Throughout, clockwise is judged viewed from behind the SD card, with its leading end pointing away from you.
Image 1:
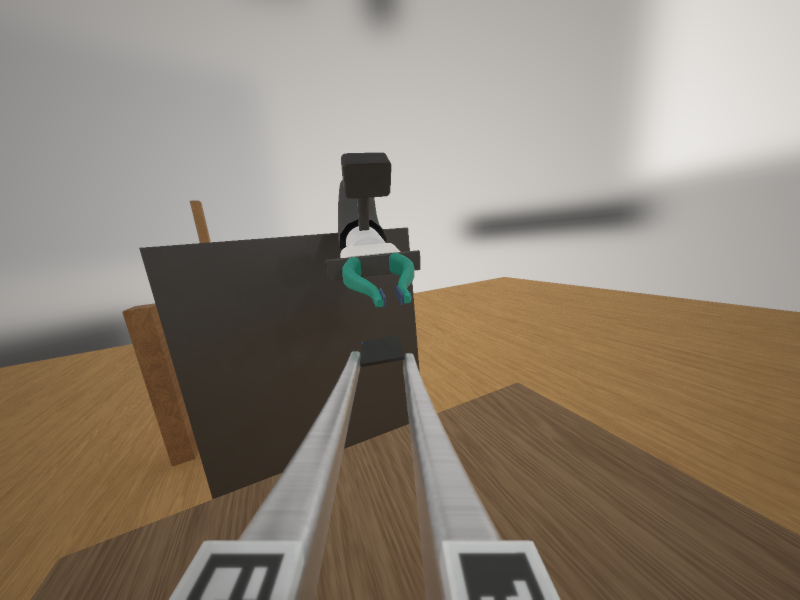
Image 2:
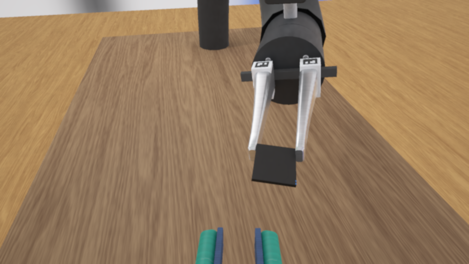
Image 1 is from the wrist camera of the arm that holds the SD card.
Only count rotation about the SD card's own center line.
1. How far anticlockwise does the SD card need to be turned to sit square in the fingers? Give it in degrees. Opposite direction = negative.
-12
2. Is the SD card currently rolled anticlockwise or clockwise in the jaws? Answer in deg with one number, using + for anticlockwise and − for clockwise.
12
